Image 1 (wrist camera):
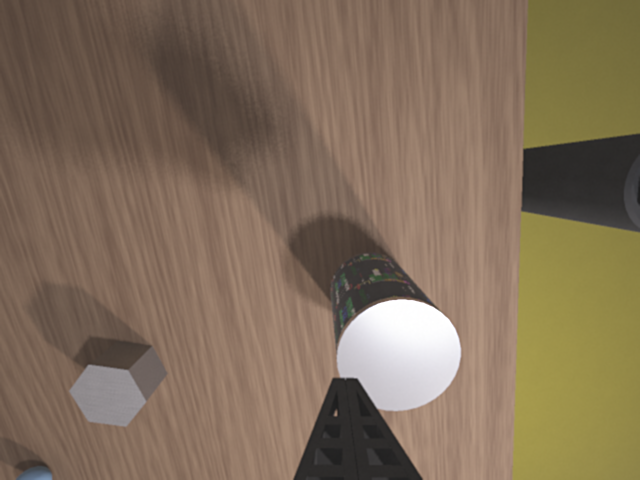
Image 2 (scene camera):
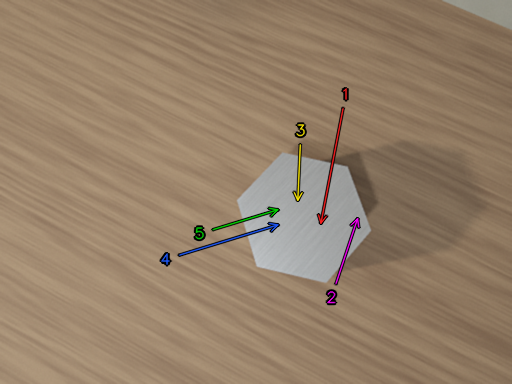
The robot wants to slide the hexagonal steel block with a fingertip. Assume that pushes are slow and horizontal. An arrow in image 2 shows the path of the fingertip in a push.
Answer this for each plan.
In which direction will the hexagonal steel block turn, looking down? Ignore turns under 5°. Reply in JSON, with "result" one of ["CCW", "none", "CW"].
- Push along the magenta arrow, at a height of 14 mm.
{"result": "CCW"}
